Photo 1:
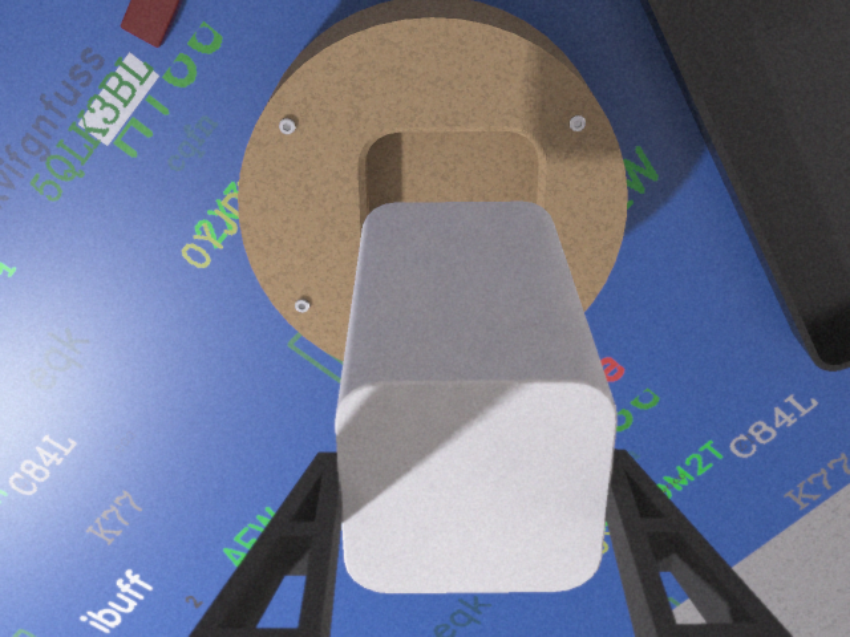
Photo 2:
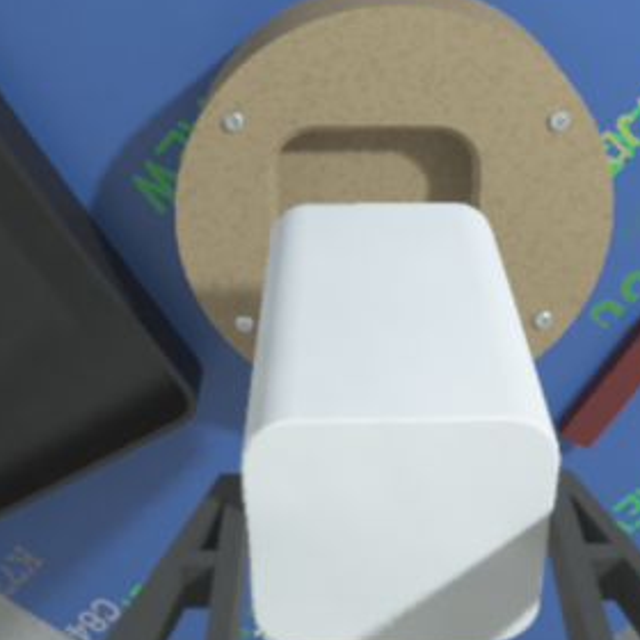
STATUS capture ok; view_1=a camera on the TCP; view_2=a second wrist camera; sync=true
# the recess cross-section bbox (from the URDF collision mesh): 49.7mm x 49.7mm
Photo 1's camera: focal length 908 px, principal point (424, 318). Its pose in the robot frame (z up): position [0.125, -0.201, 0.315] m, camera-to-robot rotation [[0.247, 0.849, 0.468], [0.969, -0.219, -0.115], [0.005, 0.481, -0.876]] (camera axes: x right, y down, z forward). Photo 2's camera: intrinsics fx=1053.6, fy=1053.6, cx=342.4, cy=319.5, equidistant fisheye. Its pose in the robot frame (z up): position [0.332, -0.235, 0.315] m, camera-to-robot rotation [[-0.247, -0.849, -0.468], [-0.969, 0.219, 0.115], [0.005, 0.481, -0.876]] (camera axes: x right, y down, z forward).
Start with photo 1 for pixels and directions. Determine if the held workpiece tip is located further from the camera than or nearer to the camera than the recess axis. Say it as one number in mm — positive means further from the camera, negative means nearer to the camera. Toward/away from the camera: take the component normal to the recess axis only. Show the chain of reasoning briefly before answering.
Photo 1: tip at (457, 289), recess at (451, 216)
Photo 2: tip at (380, 302), recess at (374, 225)
Let g be the gap along the axis, d the offset away from photo 1's camera, and s the offset to the right in photo 1
s ≈ 0.0 mm
In photo 1 it looks 18.0 mm out along the axis: 0.38 g + 0.92 d = 18.0
In photo 2 it looks 16.8 mm out along the axis: 0.4 g - 0.92 d = 16.8
Solving: g = 44.6 mm, d = 1.1 mm
Answer: +1.1
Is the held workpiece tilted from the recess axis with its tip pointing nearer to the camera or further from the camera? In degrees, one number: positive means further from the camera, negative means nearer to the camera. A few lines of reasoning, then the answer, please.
Tip at (457, 289)
50 mm back along its center line: (466, 401)
If it were straight, that would be at (466, 401)
The difference has a component of 0.4 px nearer to the camera
At about 4.13 px/mm, that's 0.4 / 4.13 = 0.1 mm
Its back end leans asin(0.1 / 50) = 0° that way
Answer: 0
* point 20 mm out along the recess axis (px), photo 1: (454, 244)
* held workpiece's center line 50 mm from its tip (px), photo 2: (391, 435)
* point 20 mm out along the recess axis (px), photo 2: (377, 258)
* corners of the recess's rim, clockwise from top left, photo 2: (273, 134), (475, 133), (466, 310), (280, 311)
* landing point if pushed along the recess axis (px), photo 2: (374, 221)
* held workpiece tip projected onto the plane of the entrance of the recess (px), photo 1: (452, 220)
